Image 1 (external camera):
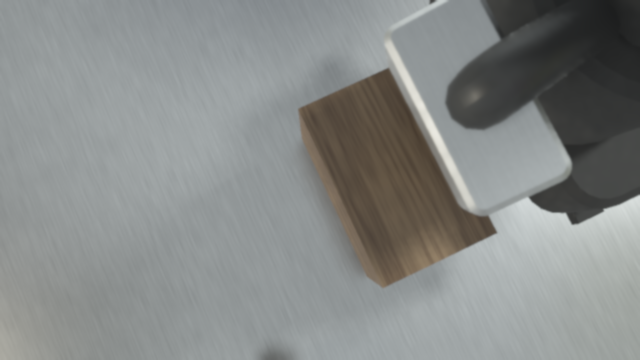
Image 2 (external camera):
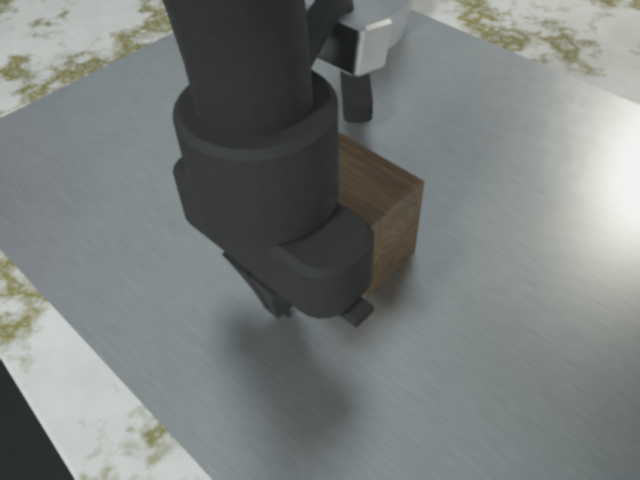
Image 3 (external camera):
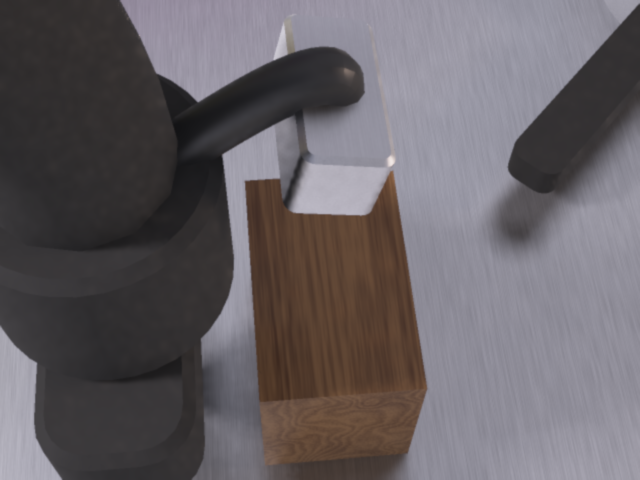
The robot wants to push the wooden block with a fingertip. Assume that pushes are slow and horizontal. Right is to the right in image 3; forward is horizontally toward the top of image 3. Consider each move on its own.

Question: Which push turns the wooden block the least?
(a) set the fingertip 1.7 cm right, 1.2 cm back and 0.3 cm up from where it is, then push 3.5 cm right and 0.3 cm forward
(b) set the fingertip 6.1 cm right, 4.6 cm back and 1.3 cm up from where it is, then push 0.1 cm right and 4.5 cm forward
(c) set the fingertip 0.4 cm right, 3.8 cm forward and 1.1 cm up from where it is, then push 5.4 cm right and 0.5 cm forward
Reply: (b)

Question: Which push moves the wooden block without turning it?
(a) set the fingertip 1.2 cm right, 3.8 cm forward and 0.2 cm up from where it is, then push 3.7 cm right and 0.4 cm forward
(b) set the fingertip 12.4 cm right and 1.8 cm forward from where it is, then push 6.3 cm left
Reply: (b)

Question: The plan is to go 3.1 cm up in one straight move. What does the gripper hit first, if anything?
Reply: Nothing

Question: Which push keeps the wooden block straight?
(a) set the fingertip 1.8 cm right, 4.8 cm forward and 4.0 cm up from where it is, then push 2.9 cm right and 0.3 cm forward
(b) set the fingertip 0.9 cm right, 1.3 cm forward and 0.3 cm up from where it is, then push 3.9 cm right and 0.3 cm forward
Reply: (b)

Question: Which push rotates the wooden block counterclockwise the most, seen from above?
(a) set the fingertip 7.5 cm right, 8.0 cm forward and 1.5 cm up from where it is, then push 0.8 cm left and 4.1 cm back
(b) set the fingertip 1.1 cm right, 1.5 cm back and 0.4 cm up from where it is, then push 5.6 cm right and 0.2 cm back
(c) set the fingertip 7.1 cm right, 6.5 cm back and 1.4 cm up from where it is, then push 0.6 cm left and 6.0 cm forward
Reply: (b)
